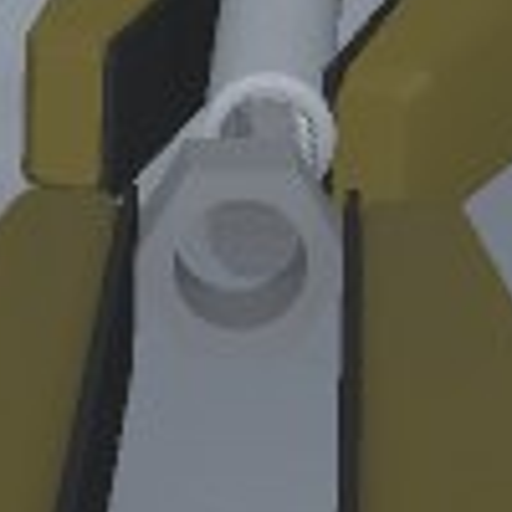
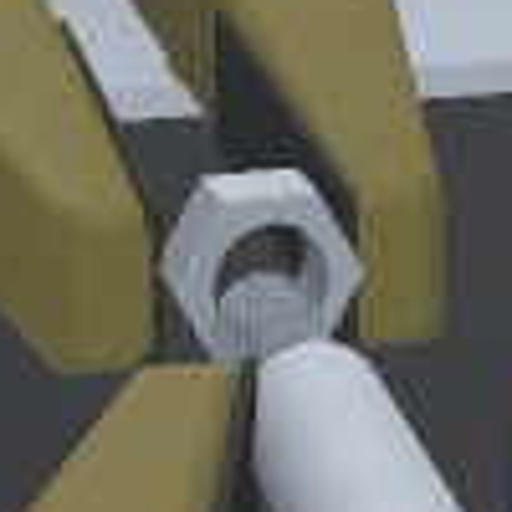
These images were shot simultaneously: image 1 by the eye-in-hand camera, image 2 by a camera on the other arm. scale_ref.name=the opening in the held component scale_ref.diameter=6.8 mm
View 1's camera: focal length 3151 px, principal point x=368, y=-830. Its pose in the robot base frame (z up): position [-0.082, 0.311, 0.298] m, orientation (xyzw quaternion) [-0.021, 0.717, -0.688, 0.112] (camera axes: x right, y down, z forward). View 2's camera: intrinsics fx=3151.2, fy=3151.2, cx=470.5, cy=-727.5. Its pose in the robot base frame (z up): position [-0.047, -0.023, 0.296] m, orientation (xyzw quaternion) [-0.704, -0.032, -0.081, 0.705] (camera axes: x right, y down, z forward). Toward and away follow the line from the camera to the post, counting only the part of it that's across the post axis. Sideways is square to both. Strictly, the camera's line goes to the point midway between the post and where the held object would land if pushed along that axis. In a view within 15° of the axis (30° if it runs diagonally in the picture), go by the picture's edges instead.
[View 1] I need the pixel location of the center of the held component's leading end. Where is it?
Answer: x=237, y=225

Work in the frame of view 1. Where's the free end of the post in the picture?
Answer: x=260, y=228

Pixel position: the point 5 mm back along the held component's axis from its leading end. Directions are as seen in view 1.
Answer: x=240, y=263

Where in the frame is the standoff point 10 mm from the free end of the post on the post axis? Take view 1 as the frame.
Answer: x=253, y=303

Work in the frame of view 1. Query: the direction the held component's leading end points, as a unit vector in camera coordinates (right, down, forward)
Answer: [-0.07, -0.05, 1.00]

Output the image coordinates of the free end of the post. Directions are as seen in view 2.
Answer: x=261, y=324

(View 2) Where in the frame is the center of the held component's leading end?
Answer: x=271, y=283

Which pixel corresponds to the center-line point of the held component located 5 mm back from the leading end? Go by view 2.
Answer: x=249, y=255

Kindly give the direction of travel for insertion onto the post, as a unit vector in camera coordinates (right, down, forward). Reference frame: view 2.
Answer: [0.25, 0.02, -0.97]

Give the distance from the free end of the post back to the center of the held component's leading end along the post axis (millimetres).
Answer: 2.9 mm

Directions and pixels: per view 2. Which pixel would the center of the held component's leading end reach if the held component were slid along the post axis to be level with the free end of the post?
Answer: x=282, y=300

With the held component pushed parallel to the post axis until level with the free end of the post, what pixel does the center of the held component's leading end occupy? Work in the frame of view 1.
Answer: x=239, y=205

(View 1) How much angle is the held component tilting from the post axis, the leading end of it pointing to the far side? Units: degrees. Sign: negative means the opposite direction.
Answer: 0

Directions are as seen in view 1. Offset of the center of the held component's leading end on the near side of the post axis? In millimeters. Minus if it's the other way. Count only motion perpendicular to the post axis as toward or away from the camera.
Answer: 1.1
